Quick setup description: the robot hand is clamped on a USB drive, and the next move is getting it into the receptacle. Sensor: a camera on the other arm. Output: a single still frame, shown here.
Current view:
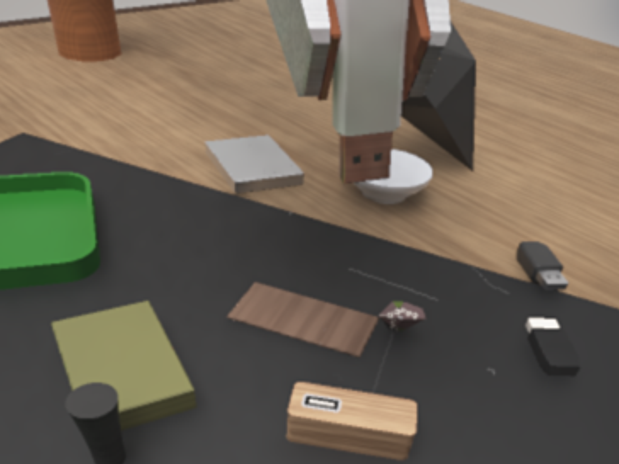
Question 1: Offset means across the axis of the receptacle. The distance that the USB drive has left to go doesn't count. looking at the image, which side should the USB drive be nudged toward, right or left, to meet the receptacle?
left
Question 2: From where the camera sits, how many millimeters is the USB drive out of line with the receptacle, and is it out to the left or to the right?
4 mm, to the right
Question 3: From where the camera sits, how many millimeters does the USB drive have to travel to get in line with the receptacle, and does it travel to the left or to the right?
4 mm, to the left
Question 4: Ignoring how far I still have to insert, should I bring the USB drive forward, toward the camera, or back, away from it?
I should bring it back.
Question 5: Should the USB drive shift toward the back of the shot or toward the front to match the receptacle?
Toward the back
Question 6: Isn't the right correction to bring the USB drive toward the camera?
No
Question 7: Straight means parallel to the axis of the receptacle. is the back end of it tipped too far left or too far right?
left
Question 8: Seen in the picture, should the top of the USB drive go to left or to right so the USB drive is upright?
right
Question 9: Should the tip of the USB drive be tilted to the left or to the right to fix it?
The tip should be tilted to the left.
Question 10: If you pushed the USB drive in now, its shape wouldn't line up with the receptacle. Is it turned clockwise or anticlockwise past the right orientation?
It's turned anticlockwise past it.
